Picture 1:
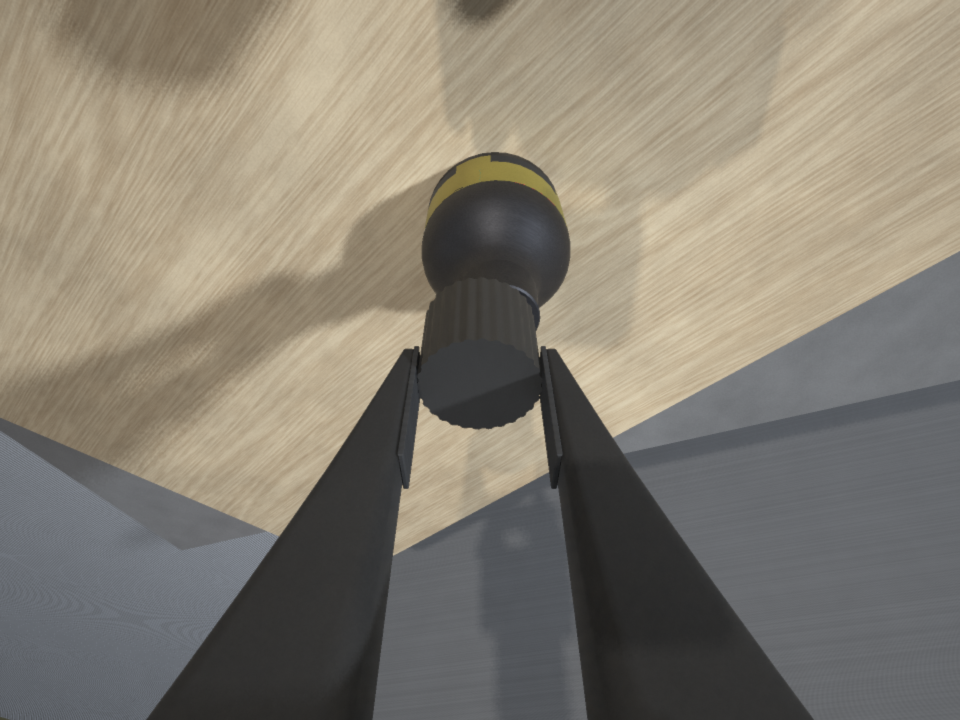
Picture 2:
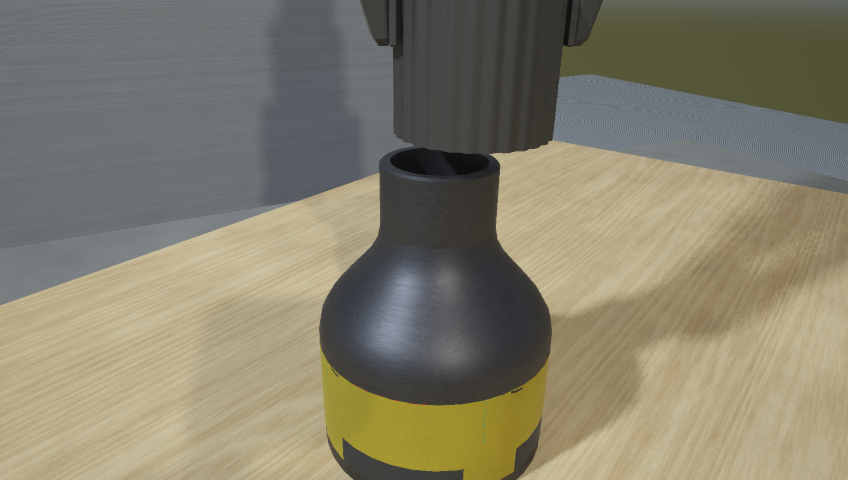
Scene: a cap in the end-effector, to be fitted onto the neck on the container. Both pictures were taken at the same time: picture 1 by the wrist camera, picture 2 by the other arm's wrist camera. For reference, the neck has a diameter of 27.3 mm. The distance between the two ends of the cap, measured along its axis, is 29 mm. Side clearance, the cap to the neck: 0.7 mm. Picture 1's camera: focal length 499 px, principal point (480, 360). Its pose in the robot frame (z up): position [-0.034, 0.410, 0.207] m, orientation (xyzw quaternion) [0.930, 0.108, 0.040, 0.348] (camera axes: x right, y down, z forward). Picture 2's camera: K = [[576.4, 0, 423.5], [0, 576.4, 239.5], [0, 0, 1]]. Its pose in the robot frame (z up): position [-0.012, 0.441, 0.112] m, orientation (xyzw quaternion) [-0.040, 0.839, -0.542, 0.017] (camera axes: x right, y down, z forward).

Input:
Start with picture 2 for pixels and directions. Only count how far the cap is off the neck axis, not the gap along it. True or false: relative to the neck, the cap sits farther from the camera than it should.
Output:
False
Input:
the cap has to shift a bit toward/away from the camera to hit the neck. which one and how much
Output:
away, 2 mm
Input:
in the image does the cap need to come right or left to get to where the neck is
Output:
left
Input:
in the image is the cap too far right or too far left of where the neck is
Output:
too far right
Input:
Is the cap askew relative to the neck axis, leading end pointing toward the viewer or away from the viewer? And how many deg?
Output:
0 deg
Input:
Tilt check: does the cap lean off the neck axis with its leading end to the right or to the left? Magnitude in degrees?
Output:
0 deg
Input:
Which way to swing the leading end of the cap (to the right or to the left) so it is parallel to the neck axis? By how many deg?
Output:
0 deg
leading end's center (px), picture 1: (479, 324)
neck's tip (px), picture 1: (499, 320)
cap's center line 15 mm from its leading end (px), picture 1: (479, 355)
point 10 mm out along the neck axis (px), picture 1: (499, 339)
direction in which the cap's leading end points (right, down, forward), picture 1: [0.00, -0.66, 0.75]
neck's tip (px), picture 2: (439, 160)
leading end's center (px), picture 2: (472, 132)
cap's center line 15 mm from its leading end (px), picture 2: (476, 60)
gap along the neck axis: 7 mm
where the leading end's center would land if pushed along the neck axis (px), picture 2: (471, 164)
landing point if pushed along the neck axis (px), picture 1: (479, 310)
